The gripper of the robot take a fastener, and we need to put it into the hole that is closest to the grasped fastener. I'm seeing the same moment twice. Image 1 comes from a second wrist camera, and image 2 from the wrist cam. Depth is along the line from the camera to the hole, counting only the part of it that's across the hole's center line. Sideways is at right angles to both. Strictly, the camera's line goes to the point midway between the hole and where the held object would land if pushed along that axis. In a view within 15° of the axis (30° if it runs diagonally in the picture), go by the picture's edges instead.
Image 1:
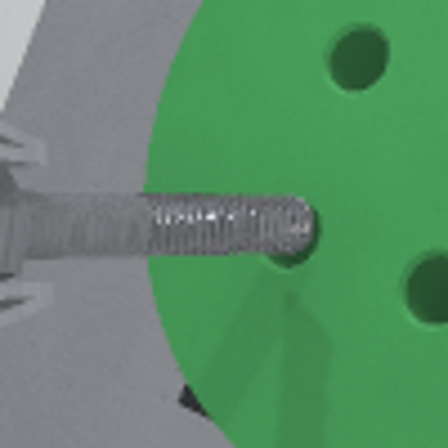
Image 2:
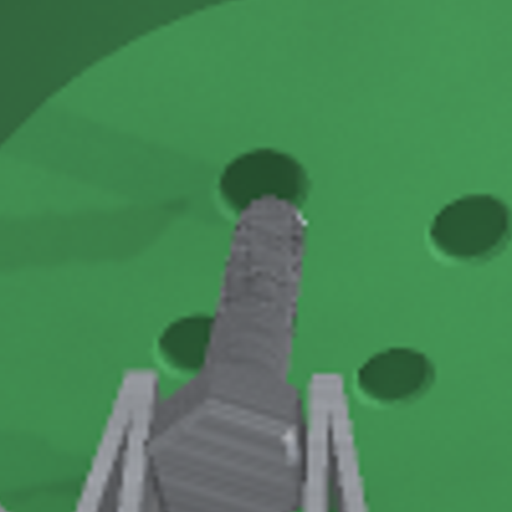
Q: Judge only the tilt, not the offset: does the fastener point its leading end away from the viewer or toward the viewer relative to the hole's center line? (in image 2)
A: away
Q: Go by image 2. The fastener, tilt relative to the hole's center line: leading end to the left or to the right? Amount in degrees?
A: right, 9 degrees
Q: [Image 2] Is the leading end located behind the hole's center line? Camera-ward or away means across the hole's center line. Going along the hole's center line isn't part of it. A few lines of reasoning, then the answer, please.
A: Image 2: leading end at [271, 229], hole at [260, 189]
Image 1: leading end at [294, 223], hole at [287, 234]
Let g be the gap along the axis, d the offset away from image 2's camera, and s the offset to the right in image 2
s ≈ 0.1 mm
In image 2 it looks 4.6 mm out along the axis: 0.61 g + 0.79 d = 4.6
In image 1 it looks -0.4 mm out along the axis: 0.54 g - 0.72 d + 0.43 s = -0.4
Solving: g = 3.4 mm, d = 3.2 mm
So: yes
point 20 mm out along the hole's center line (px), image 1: [208, 201]
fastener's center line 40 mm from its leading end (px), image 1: [42, 225]
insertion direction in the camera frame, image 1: [0.43, 0.18, 0.89]
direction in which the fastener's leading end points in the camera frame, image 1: [0.66, -0.03, 0.75]
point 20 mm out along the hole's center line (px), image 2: [287, 305]
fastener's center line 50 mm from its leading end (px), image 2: [230, 458]
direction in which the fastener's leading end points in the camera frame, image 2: [0.02, -0.49, 0.87]
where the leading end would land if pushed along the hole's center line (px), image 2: [266, 210]
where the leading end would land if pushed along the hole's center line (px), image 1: [306, 228]
